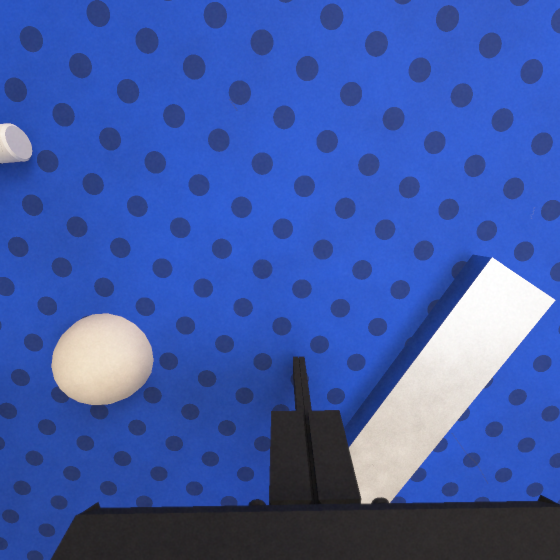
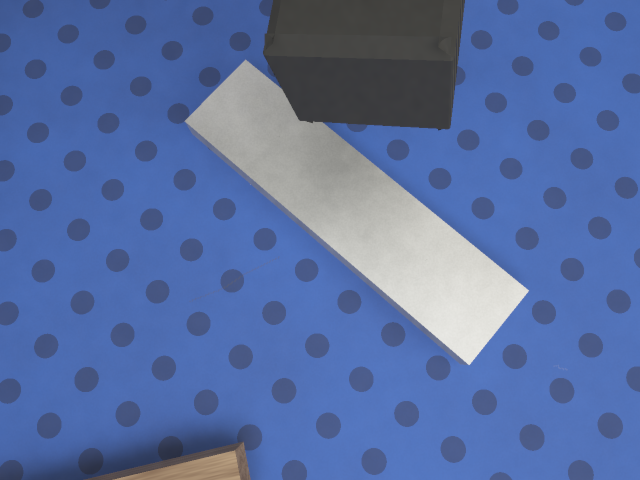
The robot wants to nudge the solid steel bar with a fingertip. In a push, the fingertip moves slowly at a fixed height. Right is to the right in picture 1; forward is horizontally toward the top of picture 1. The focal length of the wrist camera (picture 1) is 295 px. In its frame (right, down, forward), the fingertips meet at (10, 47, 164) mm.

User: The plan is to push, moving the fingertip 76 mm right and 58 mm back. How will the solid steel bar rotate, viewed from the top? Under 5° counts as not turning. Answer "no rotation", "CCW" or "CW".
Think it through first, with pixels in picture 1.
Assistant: The push goes from (298, 365) to (424, 456).
In picture 1, it goes mostly right.
The center of mass is at (418, 398). Projected to the push's height, it's at (415, 395).
The push's line passes below the center of mass.
Pushing right, below the center of mass, turns it counterclockwise.
Answer: CCW
